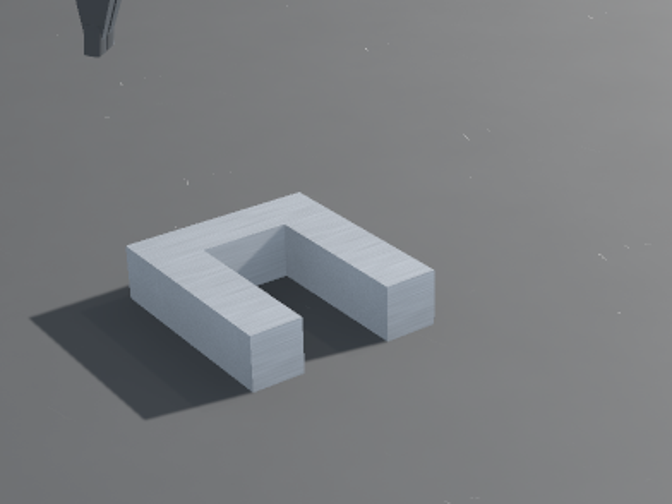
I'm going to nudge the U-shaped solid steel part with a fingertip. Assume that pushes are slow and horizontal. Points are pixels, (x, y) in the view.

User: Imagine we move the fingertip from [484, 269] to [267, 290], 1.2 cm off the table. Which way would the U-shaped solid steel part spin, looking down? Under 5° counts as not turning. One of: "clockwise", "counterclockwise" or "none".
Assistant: clockwise
